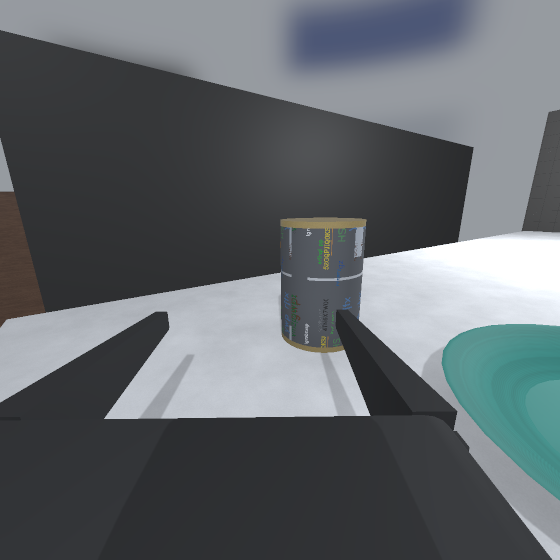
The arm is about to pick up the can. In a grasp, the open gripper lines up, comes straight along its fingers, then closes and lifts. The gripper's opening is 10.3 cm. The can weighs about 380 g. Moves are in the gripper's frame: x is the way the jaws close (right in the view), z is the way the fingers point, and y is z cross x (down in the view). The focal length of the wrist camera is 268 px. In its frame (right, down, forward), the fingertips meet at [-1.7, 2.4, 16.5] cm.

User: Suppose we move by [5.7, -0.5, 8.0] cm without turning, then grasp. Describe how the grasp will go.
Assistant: It's held firmly, and lifts cleanly.

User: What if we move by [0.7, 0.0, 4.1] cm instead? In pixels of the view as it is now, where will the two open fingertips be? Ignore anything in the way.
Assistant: [199, 297] and [334, 296]

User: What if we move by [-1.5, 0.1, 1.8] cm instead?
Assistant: [157, 310] and [309, 308]

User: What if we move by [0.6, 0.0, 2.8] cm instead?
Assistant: [191, 303] and [335, 302]

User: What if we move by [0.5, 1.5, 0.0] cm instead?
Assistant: [179, 342] and [342, 340]

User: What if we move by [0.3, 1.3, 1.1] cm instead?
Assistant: [181, 331] and [335, 329]

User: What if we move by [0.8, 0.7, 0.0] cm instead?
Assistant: [183, 329] and [348, 327]

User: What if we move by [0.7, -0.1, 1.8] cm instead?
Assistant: [189, 307] and [341, 306]

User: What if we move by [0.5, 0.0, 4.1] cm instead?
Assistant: [196, 297] and [331, 296]
